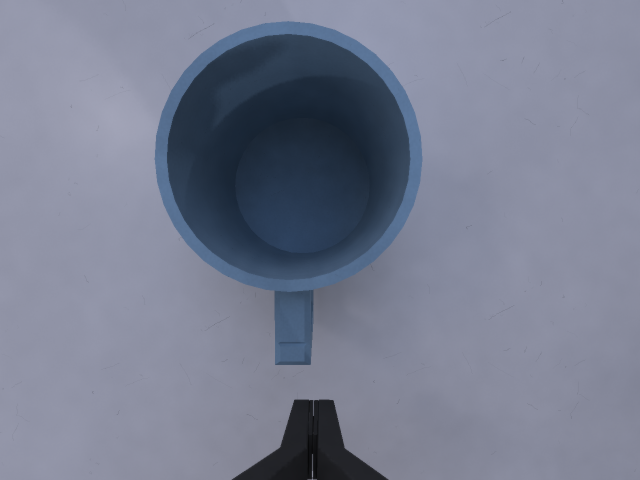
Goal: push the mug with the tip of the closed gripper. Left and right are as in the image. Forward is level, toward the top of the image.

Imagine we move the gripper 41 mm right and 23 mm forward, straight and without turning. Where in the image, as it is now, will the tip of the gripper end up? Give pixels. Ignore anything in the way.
(436, 352)

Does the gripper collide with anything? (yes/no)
no

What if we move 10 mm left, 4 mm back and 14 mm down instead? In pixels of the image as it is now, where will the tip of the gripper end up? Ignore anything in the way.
(286, 410)

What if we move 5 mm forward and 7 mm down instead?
(314, 393)

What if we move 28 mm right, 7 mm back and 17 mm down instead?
(388, 413)
